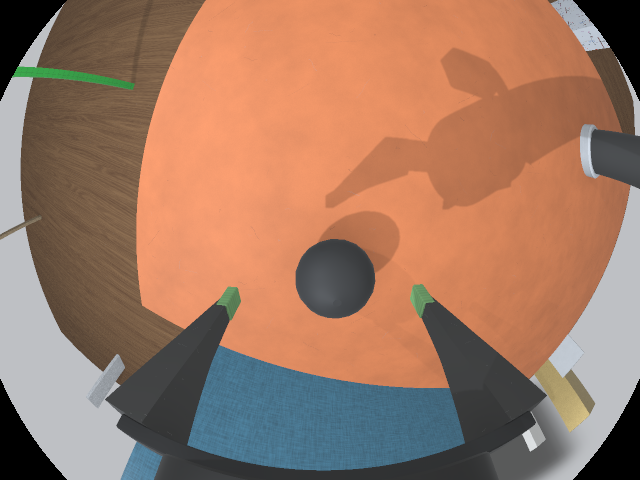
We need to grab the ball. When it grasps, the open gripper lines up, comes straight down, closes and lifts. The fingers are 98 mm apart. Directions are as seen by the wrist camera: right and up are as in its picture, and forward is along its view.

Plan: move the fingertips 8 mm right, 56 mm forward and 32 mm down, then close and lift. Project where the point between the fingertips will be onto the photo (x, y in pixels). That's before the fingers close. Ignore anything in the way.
(333, 316)

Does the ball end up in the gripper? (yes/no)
no

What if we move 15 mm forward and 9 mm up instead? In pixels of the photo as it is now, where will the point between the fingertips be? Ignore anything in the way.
(324, 276)

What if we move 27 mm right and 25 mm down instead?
(370, 336)
